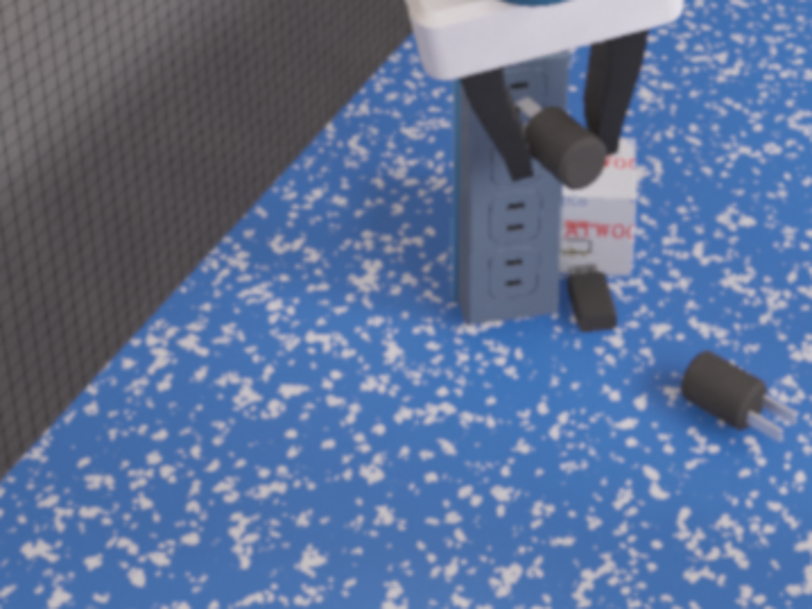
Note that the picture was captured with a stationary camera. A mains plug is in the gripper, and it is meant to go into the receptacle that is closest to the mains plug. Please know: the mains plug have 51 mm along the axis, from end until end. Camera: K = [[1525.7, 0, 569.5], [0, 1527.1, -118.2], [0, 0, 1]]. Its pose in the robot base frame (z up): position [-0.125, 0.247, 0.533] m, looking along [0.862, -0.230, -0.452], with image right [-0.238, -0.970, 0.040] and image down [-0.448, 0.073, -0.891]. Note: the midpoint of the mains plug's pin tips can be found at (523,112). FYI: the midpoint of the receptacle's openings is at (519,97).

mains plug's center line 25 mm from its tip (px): (553,137)
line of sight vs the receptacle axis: 37 degrees
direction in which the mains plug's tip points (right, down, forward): [-0.53, -0.32, 0.78]
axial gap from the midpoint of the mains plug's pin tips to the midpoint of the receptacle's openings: 8.7 mm
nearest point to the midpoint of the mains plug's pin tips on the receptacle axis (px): (523,108)
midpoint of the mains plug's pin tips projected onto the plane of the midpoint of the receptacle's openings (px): (519,101)

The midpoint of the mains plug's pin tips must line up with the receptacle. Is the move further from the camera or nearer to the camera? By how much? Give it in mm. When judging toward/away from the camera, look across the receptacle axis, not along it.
1.9 mm nearer

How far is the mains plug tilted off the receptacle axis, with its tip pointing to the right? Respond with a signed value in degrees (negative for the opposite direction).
-19

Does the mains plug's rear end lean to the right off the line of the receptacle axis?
yes

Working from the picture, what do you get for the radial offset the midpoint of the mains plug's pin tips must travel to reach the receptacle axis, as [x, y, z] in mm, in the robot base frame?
[0.0, 0.3, 1.9]

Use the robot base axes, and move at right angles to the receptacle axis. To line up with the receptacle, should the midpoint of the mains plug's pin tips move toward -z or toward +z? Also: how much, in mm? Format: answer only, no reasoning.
1.9 mm +z

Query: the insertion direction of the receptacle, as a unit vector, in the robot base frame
[1.00, 0.00, 0.00]

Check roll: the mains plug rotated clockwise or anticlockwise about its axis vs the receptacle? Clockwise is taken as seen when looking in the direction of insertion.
anticlockwise

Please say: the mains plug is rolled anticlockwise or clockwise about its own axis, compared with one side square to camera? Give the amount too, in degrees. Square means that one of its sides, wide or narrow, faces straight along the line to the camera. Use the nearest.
30 degrees clockwise
